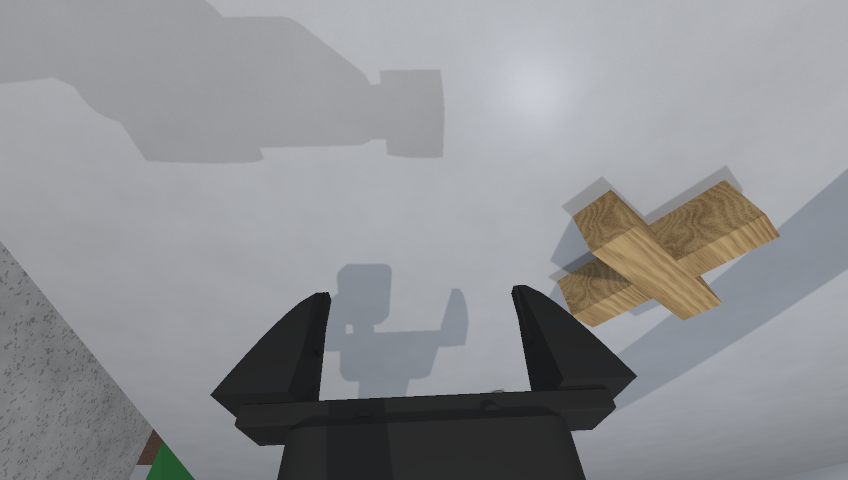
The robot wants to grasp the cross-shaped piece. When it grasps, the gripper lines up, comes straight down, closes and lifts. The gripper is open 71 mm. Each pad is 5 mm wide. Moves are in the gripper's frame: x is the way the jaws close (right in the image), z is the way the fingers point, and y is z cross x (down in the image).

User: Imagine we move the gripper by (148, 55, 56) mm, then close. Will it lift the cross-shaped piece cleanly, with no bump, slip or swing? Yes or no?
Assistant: Yes

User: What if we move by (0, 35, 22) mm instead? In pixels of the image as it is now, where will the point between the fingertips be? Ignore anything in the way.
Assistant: (420, 297)

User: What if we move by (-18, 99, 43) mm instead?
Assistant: (395, 329)

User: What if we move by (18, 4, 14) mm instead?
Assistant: (462, 269)

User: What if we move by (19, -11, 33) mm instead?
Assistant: (463, 213)

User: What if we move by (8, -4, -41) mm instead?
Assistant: (454, 395)

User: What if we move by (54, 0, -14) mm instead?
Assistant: (571, 317)

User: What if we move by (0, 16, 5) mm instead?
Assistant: (421, 305)
